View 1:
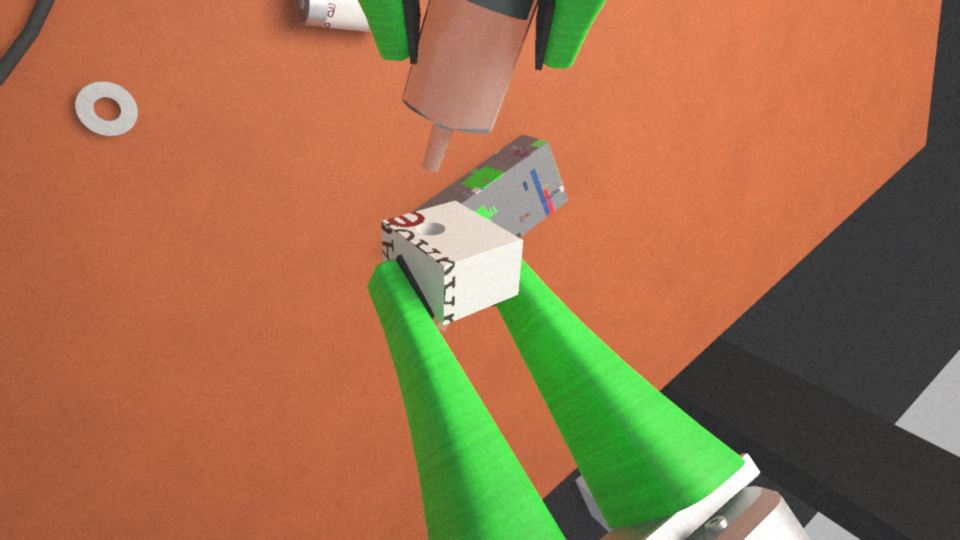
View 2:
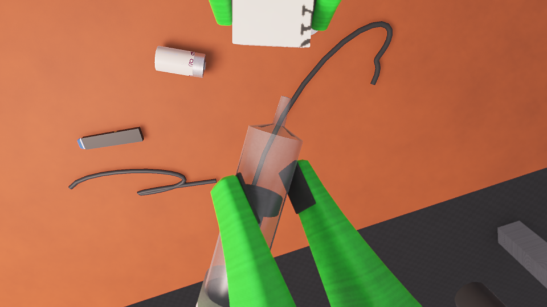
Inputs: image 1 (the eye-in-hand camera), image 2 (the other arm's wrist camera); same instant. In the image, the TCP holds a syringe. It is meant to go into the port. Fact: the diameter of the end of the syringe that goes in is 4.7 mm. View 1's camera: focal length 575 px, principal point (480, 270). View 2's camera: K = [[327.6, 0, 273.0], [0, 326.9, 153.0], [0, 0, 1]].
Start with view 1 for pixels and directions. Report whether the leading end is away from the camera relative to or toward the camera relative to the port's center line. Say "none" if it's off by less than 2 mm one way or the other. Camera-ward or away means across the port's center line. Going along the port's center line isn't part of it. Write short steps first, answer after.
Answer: View 1: leading end at (430, 168), port at (431, 228)
View 2: leading end at (286, 97), port at (282, 46)
Let g be the gap along the axis, d the offset away from view 1's camera, and s the offset to the right in view 1
s ≈ -0.2 mm
In view 1 it looks 13.7 mm out along the axis: 0.89 g + 0.45 d = 13.7
In view 2 it looks 2.5 mm across the axis (right is positive): -0.58 d - 0.82 s = 2.5
Solving: g = 17.4 mm, d = -4.0 mm
So: toward
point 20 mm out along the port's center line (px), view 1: (431, 151)
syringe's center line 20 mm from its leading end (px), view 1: (457, 83)
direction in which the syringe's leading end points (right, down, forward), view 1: [-0.33, 0.81, 0.48]
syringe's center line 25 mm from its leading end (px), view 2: (267, 163)
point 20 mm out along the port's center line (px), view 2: (279, 102)
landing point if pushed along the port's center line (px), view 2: (289, 46)
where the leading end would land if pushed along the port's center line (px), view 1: (430, 235)
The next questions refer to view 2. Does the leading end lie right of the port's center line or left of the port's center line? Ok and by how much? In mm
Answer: 2.5 mm right
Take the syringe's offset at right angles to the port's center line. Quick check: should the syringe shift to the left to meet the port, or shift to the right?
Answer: It should shift to the left.
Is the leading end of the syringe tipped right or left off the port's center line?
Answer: right
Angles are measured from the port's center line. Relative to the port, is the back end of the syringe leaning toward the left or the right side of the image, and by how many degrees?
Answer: Toward the left side, 13 degrees
